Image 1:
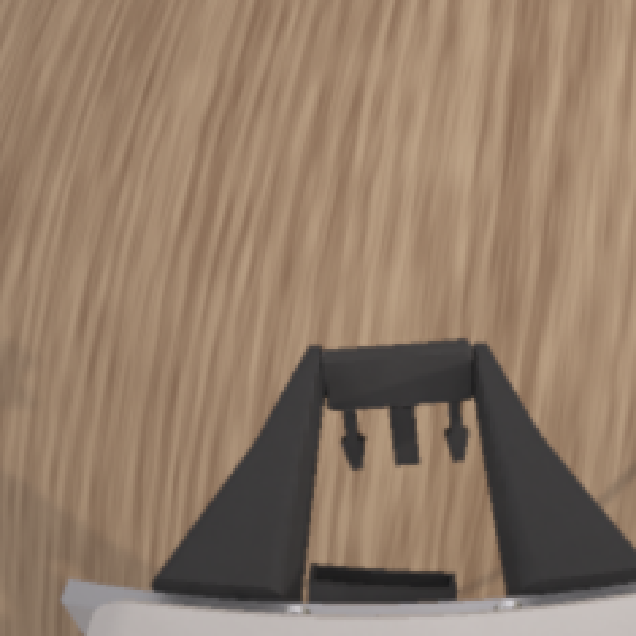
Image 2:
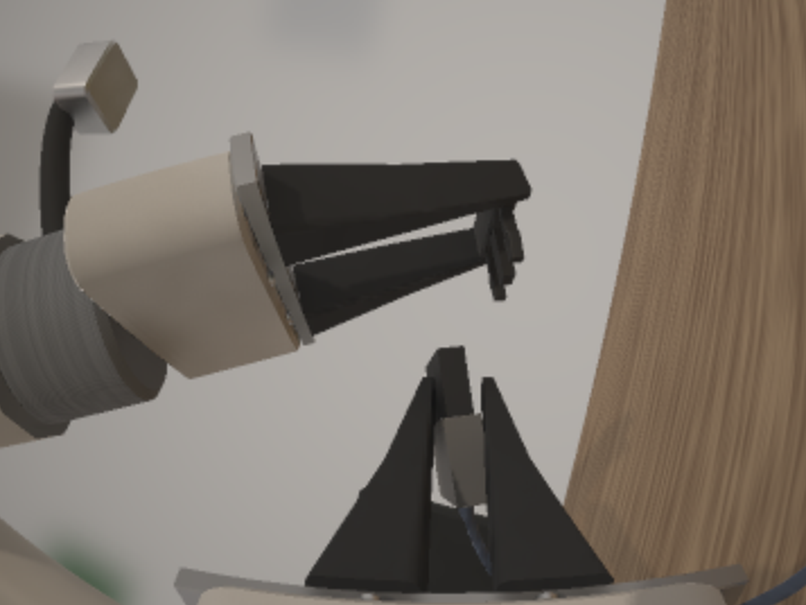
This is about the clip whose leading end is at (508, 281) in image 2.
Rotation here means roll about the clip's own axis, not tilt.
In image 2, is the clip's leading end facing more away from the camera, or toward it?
Toward

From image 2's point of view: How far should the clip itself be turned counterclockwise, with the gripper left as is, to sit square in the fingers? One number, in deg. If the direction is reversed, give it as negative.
1
